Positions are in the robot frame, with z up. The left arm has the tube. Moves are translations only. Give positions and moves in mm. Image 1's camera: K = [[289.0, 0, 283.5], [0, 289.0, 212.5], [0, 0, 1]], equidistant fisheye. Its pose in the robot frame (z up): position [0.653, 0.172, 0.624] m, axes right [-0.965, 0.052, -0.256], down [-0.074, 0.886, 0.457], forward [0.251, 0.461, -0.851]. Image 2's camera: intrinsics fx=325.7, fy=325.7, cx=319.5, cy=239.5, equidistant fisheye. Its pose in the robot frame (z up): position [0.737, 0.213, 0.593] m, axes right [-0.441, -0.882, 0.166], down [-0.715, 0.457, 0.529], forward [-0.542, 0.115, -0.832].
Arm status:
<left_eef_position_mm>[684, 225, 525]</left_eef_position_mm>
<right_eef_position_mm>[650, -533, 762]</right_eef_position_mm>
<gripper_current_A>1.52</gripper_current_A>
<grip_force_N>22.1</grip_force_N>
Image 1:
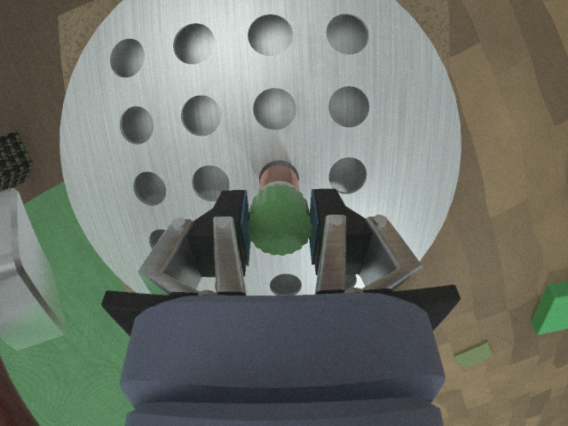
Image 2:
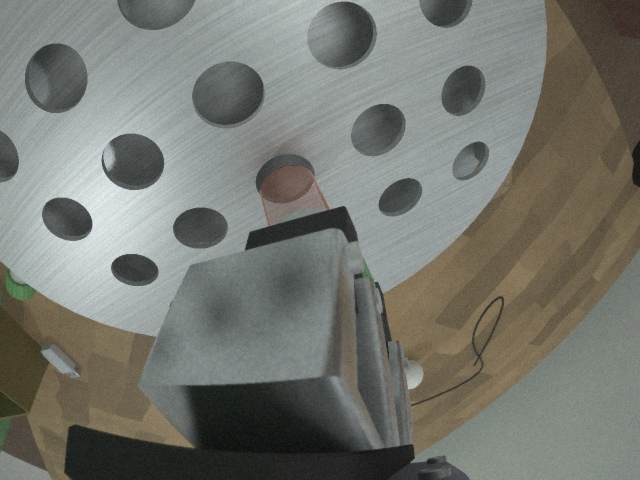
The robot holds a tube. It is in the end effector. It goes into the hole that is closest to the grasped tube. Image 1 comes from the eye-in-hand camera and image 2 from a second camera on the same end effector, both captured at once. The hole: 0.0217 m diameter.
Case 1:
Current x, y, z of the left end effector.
[684, 225, 525]
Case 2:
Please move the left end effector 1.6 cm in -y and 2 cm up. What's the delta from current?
[0, -16, 20]
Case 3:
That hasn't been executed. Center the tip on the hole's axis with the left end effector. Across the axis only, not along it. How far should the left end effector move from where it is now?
[0, 0, 0]
